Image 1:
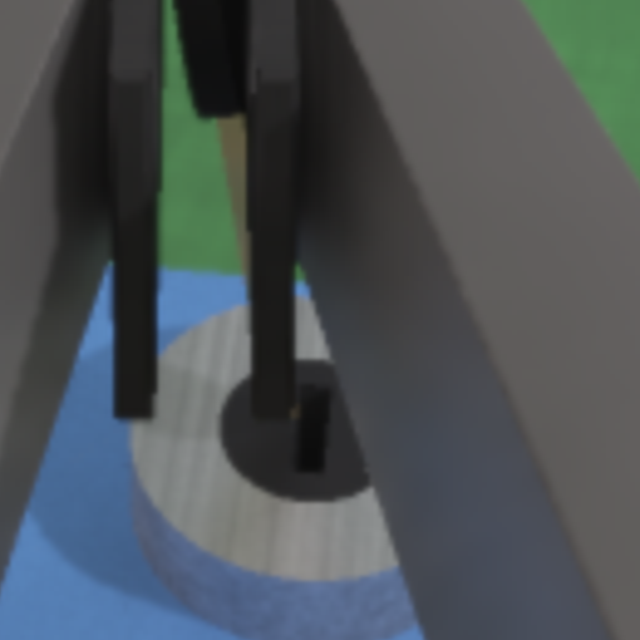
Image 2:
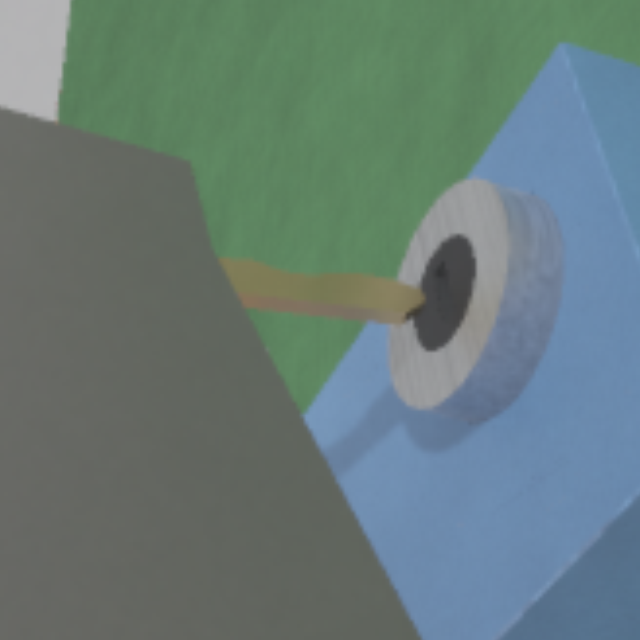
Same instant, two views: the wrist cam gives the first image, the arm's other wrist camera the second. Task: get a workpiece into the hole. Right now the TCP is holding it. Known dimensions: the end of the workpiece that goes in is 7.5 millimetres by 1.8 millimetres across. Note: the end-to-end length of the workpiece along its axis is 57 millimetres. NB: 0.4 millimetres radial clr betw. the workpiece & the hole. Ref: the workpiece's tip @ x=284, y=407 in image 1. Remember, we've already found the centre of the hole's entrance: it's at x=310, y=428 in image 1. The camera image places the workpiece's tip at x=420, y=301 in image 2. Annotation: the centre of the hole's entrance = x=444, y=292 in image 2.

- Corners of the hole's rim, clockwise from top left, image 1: x=298, y=384, x=332, y=387, x=323, y=474, x=287, y=471
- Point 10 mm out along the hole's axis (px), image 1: x=312, y=320
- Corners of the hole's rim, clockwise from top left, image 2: x=443, y=259, x=455, y=311, x=444, y=326, x=432, y=275
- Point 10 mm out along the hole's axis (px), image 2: x=362, y=269
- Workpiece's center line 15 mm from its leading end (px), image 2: x=292, y=285
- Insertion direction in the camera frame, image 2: [0.95, 0.26, 0.18]
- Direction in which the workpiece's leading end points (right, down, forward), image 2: [0.98, 0.12, 0.15]
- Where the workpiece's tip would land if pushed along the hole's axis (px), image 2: x=435, y=305
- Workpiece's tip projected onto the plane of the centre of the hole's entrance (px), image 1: x=283, y=427
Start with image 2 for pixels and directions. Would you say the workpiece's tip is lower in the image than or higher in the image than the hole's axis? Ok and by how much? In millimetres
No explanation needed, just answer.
2 mm lower
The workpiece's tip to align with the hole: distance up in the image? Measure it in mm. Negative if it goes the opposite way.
+2
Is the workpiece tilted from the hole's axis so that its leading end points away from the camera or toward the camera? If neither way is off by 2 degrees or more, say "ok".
ok
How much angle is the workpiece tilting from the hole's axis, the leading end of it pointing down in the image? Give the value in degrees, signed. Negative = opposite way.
-8
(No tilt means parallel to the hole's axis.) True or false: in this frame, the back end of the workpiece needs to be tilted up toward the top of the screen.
True
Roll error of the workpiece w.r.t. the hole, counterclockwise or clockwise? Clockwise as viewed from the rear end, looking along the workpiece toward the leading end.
Counterclockwise
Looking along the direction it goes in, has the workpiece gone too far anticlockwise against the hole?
Yes
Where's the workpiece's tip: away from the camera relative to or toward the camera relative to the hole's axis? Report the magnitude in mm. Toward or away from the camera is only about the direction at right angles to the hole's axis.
1 mm away
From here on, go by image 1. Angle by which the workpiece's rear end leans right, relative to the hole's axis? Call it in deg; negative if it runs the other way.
-8
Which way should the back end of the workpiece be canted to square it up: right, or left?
It should be canted right.
